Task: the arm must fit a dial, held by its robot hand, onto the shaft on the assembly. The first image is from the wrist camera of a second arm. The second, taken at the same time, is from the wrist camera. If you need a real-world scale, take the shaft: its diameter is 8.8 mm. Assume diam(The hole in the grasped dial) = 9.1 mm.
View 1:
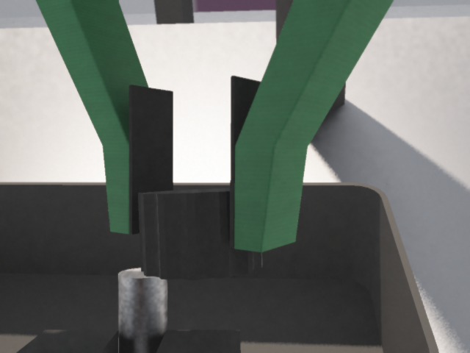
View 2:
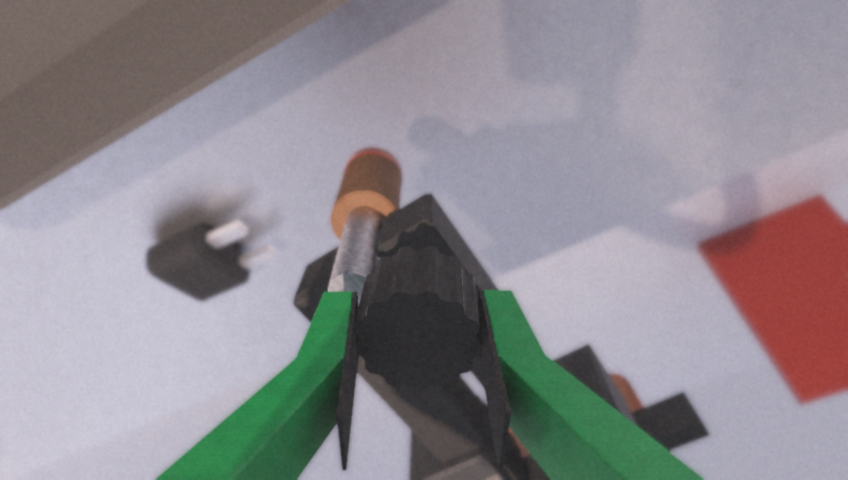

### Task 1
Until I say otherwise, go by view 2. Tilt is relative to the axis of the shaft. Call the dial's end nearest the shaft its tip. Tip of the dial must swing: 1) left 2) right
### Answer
1
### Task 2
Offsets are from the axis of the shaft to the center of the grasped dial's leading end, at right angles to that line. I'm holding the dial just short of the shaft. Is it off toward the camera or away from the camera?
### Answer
It's off toward the camera.
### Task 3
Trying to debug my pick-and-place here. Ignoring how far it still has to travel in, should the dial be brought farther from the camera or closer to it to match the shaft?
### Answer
Farther
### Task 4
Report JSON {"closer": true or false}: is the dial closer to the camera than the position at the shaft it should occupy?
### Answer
{"closer": true}
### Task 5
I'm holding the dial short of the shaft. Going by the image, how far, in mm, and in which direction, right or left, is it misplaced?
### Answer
12.5 mm, right
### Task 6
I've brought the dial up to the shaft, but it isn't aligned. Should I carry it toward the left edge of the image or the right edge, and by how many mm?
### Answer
The left edge, 12.5 mm
